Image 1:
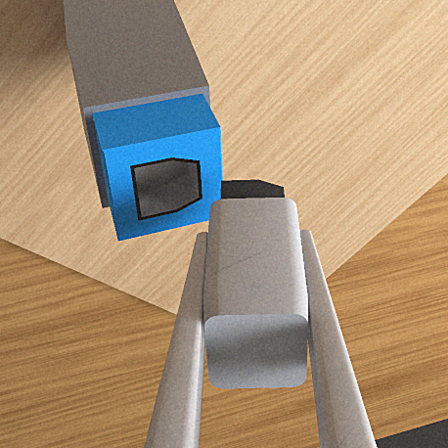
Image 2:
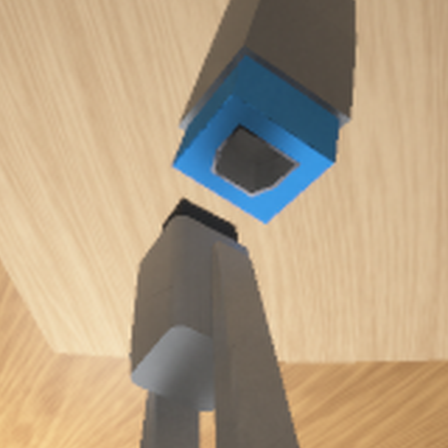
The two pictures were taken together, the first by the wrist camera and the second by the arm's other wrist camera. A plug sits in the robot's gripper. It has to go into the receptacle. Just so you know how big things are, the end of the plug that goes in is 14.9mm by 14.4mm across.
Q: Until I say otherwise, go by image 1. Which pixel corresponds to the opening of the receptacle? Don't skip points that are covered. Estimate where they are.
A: [168, 186]

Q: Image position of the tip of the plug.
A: [253, 205]

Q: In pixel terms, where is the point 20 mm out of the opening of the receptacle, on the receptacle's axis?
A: [188, 242]

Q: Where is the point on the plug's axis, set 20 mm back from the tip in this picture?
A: [254, 261]

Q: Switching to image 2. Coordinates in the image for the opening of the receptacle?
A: [250, 164]

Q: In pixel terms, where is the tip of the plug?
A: [193, 232]

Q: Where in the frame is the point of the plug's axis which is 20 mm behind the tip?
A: [193, 286]

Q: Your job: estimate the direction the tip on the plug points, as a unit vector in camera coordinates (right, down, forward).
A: [-0.01, -0.52, 0.85]

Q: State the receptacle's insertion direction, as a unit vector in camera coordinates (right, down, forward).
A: [0.23, -0.67, 0.70]

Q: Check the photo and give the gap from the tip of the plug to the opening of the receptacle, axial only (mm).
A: 11 mm

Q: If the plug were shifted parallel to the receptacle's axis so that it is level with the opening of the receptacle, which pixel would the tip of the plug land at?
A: [203, 201]

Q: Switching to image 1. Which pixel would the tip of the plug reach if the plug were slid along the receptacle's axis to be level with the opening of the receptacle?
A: [238, 178]

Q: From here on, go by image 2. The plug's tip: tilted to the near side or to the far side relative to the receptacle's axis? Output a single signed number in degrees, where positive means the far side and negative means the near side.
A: 15.2

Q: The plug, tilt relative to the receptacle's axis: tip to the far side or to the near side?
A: far side

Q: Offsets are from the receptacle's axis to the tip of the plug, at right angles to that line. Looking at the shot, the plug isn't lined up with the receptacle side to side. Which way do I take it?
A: Right

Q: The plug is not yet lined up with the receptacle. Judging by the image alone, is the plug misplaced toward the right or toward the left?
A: Toward the left

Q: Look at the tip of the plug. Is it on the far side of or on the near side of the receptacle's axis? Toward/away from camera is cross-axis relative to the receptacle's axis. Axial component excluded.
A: far side

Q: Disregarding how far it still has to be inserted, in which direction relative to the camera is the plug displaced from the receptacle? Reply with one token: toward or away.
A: away

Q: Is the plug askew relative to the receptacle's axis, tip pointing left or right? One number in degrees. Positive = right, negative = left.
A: -11.1

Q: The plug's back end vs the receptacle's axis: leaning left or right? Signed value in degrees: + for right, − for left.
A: 11.1

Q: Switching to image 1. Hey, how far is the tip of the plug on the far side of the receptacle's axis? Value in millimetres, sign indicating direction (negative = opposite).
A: 7

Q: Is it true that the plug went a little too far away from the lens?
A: Yes

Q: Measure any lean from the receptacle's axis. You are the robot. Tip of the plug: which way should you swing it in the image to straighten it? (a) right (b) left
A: b

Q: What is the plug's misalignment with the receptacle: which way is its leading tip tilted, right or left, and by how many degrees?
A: Right, 15.8 degrees
